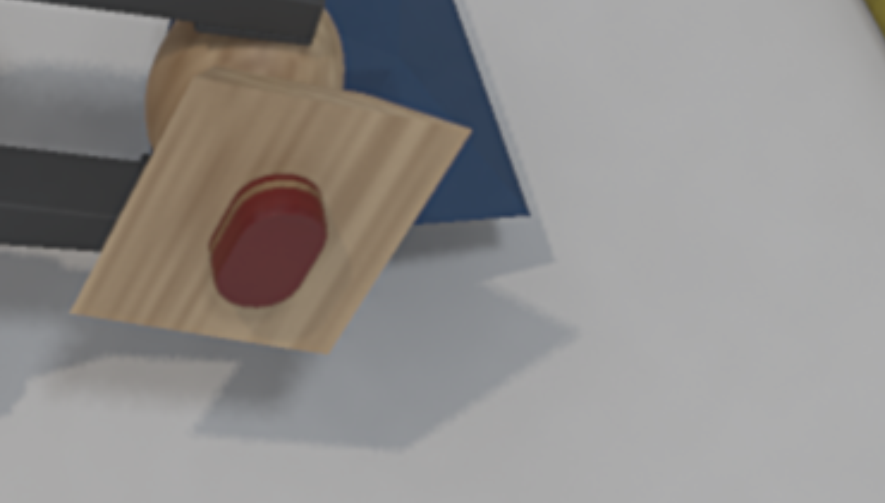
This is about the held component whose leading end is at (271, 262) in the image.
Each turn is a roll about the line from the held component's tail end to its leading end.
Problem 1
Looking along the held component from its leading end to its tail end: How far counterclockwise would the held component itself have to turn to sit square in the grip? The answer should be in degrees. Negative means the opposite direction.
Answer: 9
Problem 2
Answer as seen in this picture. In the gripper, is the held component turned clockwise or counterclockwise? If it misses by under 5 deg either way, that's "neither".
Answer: clockwise
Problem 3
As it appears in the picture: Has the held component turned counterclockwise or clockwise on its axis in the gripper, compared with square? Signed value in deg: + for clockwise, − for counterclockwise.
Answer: 9
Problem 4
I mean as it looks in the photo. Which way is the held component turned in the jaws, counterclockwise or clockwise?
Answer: clockwise
